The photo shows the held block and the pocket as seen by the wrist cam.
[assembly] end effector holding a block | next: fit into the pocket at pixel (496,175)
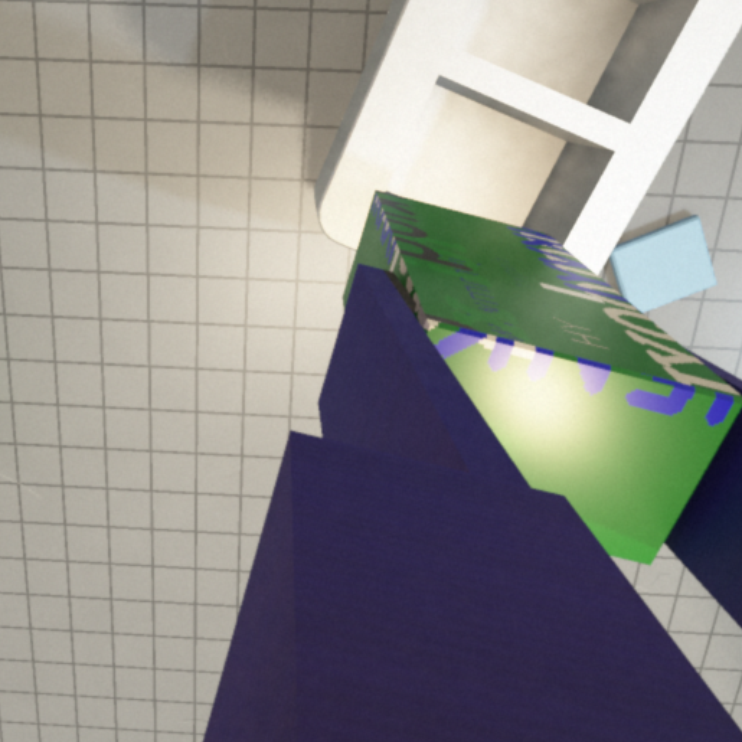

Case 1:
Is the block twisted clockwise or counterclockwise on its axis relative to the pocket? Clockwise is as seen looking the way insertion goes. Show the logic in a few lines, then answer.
Across its tip, its midline runs from (424, 314) to (460, 213)
Matched to the pocket, that would run from (417, 312) to (468, 216)
So it's rolled about 8° counterclockwise
Final answer: Counterclockwise
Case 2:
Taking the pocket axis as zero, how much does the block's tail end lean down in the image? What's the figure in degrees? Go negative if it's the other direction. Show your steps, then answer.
Tip at (442, 265)
50 mm back along its center line: (502, 373)
If it were straight, that would be at (514, 353)
The difference has a component of 21.2 px down in the image
At about 6.75 px/mm, that's 21.2 / 6.75 = 3.1 mm
Its tail end leans asin(3.1 / 50) = 4° that way, so its tip points up in the image
Final answer: +4
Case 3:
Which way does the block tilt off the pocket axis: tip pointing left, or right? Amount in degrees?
1° right
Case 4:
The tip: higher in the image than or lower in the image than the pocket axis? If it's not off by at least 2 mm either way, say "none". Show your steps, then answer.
Tip at (442, 265), pocket at (496, 175)
Gap along the axis ≈ 2.7 mm
Pushed straight in, it lands at (439, 262)
Its miss has a component of 87.4 px down in the image
Scale that way ≈ 4.86 px/mm
Offset = 87.4 / 4.86 = 18.0 mm
Final answer: Lower
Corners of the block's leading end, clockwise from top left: (376, 191), (544, 235), (504, 334), (345, 294)
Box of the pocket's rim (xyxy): [381, 74, 615, 269]
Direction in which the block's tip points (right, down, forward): [0.06, -0.37, 0.93]
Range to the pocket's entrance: 15.1 cm
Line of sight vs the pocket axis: 17°
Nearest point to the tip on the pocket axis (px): (500, 177)
